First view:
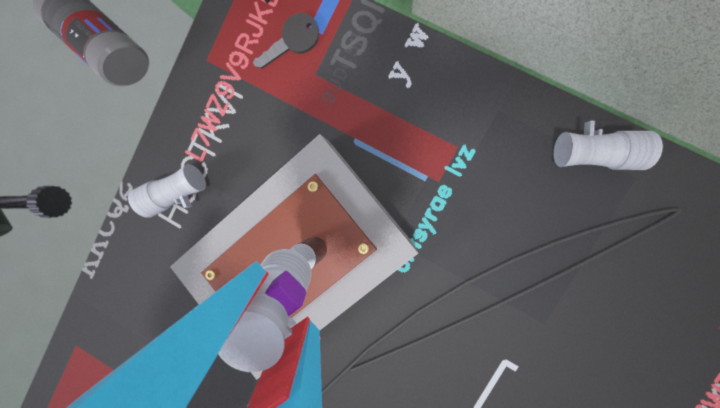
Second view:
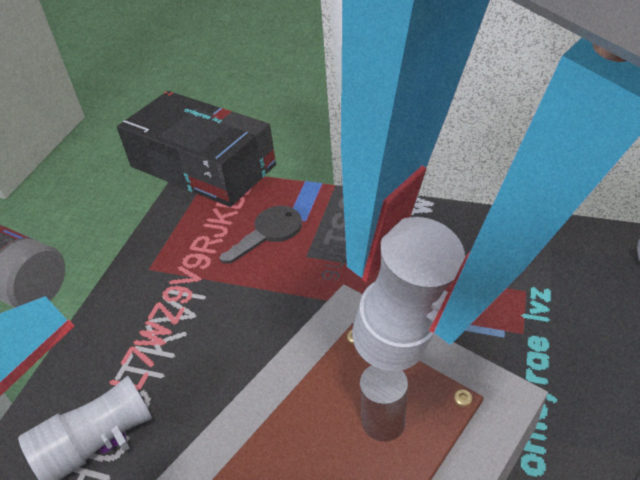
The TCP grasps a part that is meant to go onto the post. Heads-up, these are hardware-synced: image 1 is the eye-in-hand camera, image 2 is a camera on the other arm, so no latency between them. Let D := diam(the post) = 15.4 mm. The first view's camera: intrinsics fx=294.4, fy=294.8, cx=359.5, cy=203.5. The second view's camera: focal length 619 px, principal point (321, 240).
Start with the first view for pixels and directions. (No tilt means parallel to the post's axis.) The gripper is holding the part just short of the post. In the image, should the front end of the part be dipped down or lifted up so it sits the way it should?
down
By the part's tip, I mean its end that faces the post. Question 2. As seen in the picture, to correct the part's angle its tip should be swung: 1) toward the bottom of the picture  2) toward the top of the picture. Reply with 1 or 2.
1
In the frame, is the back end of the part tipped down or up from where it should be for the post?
down
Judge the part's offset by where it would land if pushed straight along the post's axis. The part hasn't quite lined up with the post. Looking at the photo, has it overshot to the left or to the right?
It has overshot to the right.
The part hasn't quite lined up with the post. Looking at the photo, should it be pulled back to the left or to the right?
It should be pulled back to the left.
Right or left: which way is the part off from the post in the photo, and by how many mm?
Right, 1.5 mm
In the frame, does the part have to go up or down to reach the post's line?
It has to go up in the frame.
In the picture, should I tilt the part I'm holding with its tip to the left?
No
